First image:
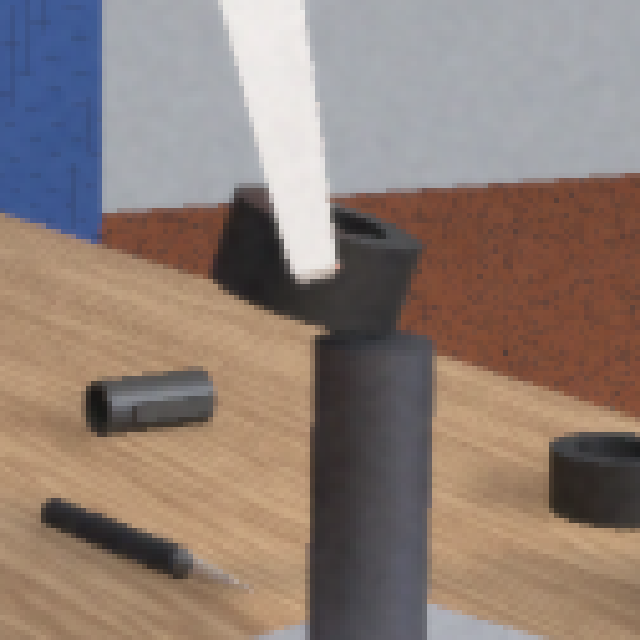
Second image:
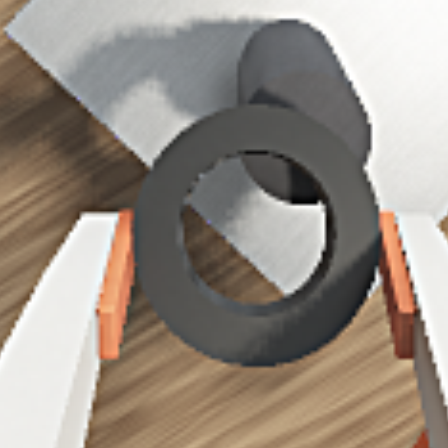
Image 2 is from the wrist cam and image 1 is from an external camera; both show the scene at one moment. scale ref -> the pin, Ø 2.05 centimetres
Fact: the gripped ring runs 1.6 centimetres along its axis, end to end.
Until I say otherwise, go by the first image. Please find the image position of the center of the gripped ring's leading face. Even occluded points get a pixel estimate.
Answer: [302, 302]
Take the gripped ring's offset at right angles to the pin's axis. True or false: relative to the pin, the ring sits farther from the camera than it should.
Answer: True
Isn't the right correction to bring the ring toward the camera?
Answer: Yes
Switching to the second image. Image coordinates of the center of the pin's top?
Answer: [304, 138]
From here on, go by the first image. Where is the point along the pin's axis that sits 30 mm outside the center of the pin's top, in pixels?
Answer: [378, 165]
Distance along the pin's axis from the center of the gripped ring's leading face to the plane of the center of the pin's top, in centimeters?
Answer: 0.48 cm
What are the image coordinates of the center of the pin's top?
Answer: [373, 341]
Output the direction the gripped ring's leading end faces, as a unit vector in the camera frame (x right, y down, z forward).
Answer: [-0.28, 0.95, 0.16]
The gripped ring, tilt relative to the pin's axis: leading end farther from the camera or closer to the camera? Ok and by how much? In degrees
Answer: 0°
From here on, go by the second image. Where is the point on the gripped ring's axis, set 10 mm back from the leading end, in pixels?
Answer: [256, 230]
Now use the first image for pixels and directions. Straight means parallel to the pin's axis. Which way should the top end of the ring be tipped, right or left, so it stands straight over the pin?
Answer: It should be tipped left.
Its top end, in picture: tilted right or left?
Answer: right
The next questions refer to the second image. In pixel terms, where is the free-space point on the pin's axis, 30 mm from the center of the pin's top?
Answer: [318, 194]
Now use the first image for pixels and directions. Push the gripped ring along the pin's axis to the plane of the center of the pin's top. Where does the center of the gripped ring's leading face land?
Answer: [301, 330]
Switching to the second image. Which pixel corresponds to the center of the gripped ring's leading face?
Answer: [254, 227]
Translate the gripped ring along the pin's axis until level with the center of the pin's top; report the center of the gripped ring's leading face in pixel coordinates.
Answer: [254, 217]
